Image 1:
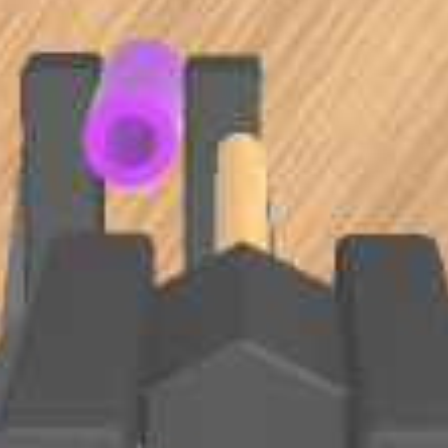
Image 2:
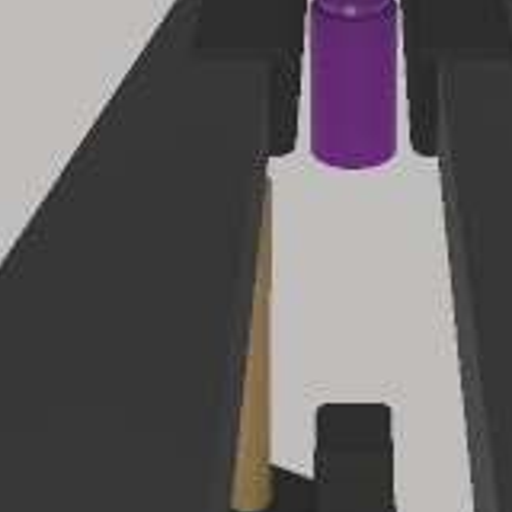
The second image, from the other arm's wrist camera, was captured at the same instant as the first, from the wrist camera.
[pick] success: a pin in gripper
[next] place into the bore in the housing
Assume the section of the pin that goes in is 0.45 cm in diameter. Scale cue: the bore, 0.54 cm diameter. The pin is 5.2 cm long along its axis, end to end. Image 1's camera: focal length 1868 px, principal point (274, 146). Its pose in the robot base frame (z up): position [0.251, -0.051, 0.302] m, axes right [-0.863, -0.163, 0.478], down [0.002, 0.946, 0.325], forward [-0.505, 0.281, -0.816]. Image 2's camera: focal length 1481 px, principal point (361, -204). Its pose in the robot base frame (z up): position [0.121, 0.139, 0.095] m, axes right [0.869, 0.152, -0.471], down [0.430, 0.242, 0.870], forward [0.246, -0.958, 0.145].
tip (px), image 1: (241, 155)
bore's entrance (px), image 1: (129, 142)
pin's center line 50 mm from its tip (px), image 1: (244, 429)
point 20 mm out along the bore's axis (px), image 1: (115, 208)
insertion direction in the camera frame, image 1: [-0.01, -0.29, 0.96]
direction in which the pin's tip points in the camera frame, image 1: [-0.02, -0.37, 0.93]
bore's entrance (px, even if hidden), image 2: (353, 148)
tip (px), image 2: (250, 181)
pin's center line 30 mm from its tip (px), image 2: (249, 448)
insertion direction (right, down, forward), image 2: [0.00, -0.97, -0.24]
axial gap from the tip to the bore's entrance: 3.8 mm
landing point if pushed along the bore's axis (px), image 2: (249, 148)
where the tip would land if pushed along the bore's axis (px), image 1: (241, 144)

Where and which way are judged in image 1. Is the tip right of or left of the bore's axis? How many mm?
right, 10.6 mm

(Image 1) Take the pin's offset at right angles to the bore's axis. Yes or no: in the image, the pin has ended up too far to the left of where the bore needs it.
No

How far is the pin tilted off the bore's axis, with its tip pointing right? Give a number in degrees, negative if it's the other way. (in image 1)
-1

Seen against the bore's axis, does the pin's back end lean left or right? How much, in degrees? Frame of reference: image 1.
right, 1°

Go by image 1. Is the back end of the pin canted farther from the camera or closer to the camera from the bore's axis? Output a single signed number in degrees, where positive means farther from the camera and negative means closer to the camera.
5

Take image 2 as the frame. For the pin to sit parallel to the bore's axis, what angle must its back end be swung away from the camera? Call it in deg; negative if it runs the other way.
5

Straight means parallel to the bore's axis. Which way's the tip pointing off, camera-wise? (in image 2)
Away from the camera.
